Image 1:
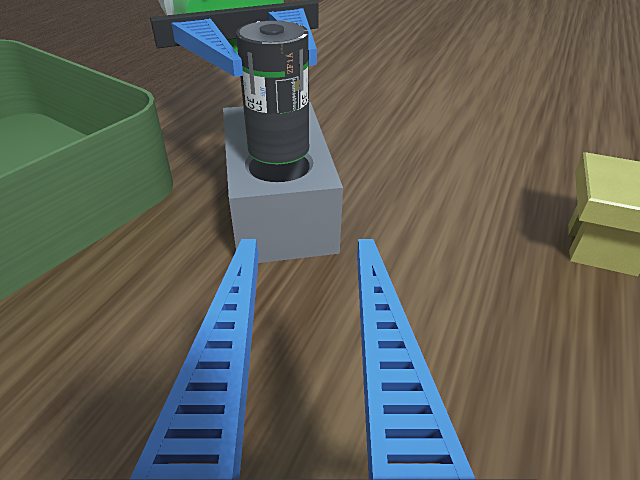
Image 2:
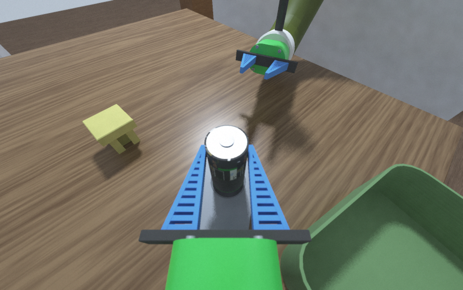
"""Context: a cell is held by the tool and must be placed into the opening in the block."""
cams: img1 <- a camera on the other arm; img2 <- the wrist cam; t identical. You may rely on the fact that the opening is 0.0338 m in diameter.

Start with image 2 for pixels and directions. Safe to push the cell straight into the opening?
Yes. It's lined up and straight, so slide it straight in.
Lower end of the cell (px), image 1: [278, 148]
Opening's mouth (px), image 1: [279, 162]
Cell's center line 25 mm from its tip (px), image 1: [276, 105]
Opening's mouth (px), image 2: [228, 181]
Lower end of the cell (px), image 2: [228, 176]
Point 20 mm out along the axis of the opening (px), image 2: [227, 172]
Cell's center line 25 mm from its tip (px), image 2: [227, 165]
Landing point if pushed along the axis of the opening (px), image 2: [228, 180]
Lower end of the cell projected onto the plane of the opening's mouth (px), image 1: [279, 163]
